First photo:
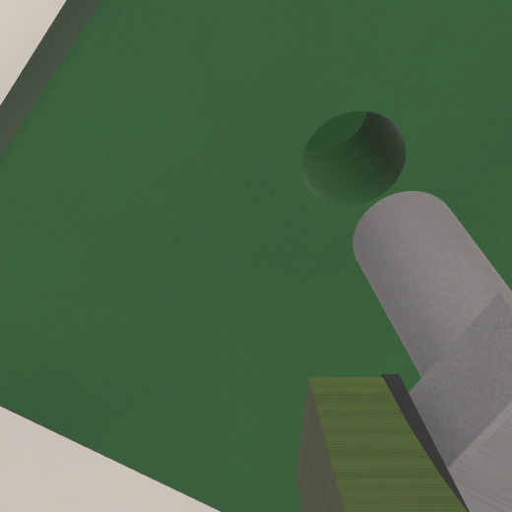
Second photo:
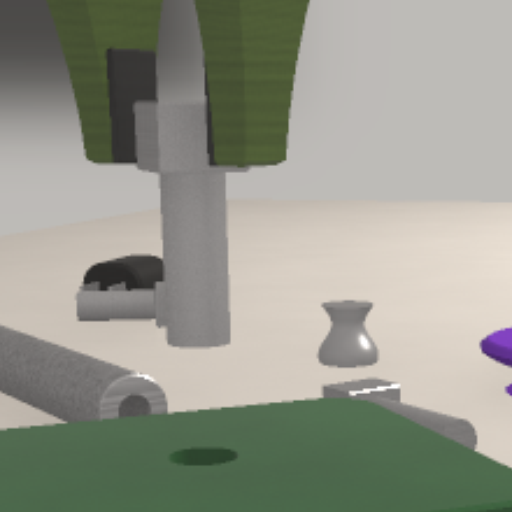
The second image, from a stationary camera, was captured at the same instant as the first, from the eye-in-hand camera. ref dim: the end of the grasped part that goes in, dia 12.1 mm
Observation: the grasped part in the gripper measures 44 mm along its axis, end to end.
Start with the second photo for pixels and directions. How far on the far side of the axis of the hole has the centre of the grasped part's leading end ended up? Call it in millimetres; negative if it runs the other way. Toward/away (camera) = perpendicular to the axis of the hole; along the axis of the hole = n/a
0.0
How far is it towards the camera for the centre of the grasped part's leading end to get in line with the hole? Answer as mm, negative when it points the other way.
0.0
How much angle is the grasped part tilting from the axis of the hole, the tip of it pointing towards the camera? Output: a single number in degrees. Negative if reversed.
-0.3
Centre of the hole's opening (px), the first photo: (353, 159)
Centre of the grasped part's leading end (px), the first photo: (404, 237)
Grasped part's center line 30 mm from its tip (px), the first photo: (497, 381)
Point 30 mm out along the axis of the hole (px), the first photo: (422, 268)
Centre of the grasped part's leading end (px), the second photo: (198, 342)
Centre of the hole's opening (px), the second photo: (203, 456)
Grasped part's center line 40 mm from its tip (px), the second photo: (190, 124)
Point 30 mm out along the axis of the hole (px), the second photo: (196, 303)
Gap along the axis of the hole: 22.5 mm
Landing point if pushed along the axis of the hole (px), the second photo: (203, 456)
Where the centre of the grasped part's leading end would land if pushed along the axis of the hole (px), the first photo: (354, 158)
